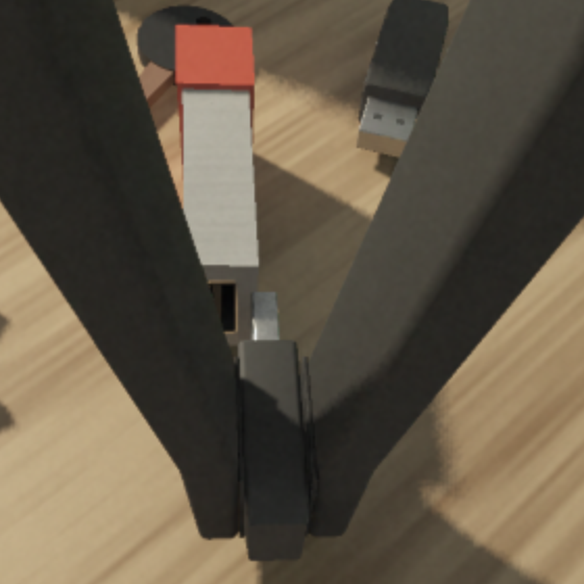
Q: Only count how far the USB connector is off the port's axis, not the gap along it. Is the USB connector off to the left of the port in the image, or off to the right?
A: It's off to the right.

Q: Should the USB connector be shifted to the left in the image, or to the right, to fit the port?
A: It should be shifted to the left.

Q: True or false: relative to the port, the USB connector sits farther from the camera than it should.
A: True

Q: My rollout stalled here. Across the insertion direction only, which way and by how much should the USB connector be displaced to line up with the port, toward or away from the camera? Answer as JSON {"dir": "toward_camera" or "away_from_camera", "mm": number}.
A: {"dir": "toward_camera", "mm": 1.9}
